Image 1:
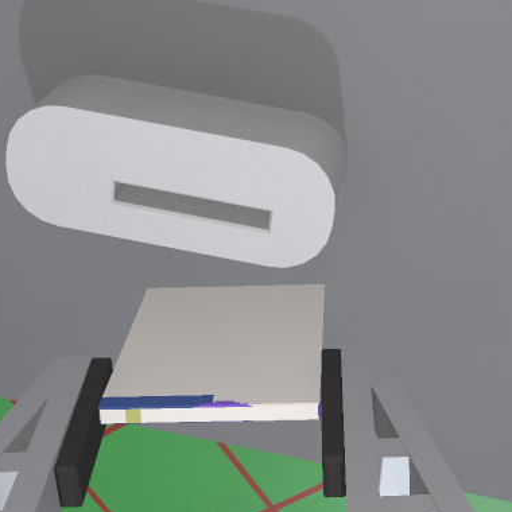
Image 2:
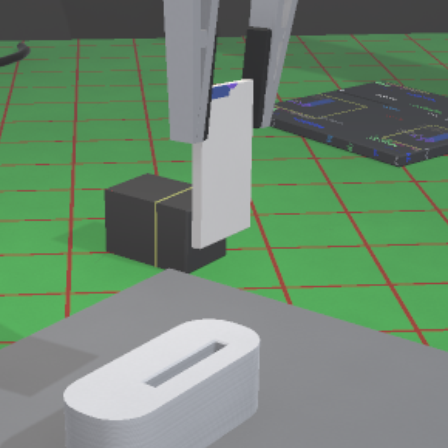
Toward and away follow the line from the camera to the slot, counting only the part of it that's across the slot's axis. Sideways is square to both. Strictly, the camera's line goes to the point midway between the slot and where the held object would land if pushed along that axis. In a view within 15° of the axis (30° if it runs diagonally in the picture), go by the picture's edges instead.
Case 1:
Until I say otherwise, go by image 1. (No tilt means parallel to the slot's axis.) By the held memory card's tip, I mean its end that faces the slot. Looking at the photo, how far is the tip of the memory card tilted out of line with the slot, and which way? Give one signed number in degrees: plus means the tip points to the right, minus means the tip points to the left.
-4.5°

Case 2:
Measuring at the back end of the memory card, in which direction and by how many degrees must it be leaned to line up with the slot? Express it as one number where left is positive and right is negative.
+4.5°

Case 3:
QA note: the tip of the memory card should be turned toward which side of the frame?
Right

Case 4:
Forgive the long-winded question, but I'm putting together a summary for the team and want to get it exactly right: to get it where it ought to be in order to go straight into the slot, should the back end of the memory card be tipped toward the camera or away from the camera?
Away

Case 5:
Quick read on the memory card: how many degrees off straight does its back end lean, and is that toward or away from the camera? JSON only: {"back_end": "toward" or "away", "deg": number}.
{"back_end": "toward", "deg": 6.9}

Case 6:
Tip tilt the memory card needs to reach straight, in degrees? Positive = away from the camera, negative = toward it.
-6.9°

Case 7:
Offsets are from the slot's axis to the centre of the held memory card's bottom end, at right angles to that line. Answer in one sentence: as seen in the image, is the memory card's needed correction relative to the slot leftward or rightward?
Its needed correction is leftward.

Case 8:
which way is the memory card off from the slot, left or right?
right

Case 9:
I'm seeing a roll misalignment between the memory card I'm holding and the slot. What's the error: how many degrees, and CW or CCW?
10.2° CCW

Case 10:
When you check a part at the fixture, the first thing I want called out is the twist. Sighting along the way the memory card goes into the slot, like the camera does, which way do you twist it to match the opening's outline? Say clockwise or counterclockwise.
clockwise
